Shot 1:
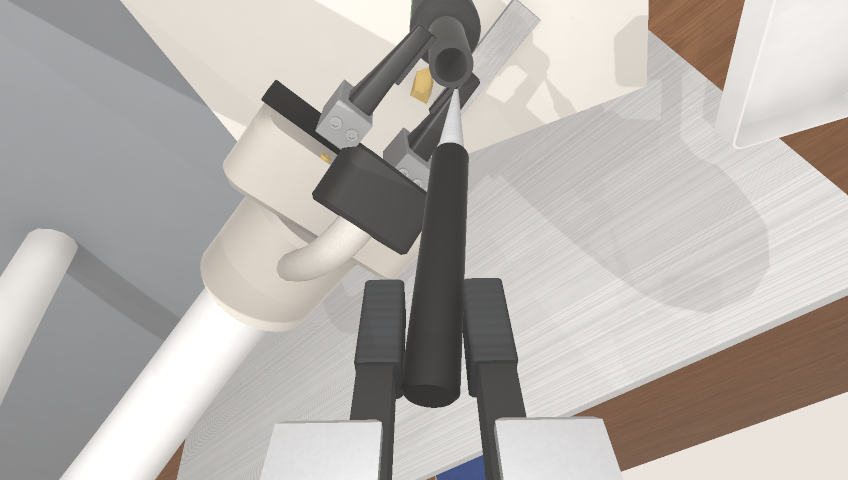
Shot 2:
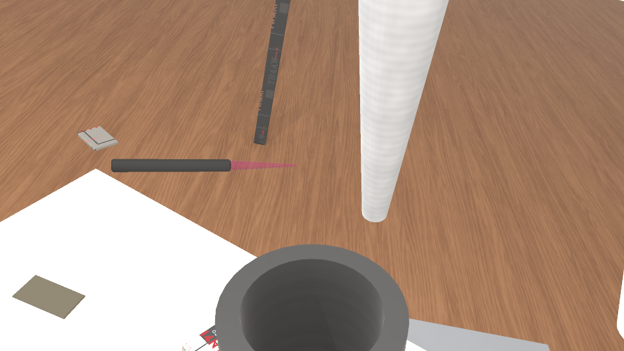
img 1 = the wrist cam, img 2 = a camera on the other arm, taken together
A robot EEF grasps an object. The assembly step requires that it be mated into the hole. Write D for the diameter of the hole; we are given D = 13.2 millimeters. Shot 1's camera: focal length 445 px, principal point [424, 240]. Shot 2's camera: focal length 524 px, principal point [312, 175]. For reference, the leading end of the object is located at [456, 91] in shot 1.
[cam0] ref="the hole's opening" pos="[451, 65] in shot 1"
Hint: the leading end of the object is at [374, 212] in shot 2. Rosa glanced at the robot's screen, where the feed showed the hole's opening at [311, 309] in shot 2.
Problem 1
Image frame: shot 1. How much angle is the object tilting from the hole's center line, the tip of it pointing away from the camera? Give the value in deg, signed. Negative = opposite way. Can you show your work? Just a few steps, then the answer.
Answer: Tip at [456, 91]
50 mm back along its center line: [449, 169]
If it were straight, that would be at [467, 152]
The difference has a component of 14.6 px away from the camera
At about 3.02 px/mm, that's 14.6 / 3.02 = 4.8 mm
Its back end leans asin(4.8 / 50) = 6° that way, so its tip points toward the camera
=> -6

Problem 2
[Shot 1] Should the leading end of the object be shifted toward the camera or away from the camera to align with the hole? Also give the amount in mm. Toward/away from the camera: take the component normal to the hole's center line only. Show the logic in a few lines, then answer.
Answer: Shot 1: tip at [456, 91], hole at [451, 65]
Shot 2: tip at [374, 212], hole at [311, 309]
Let g be the gap along the axis, d the offset away from shot 1's camera, and s the offset to the right in shot 1
s ≈ 0.1 mm
In shot 1 it looks 9.3 mm out along the axis: 0.3 g + 0.96 d = 9.3
In shot 2 it looks 6.7 mm out along the axis: 0.65 g - 0.45 d + 0.61 s = 6.7
Solving: g = 13.9 mm, d = 5.3 mm
=> Toward, 5.3 mm

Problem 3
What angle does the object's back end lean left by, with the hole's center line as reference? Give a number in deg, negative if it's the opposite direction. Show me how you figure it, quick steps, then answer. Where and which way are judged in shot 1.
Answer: Tip at [456, 91]
50 mm back along its center line: [449, 169]
If it were straight, that would be at [467, 152]
The difference has a component of 20.8 px left
At about 3.41 px/mm, that's 20.8 / 3.41 = 6.1 mm
Its back end leans asin(6.1 / 50) = 7° that way, so its tip points right
=> 7
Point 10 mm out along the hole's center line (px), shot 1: [452, 73]
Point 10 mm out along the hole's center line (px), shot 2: [311, 226]
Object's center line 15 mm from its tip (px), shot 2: [400, 18]
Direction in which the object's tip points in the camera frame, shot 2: [-0.01, 0.72, 0.69]
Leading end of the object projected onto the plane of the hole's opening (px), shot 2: [363, 337]
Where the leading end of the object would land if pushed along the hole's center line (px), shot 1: [453, 78]
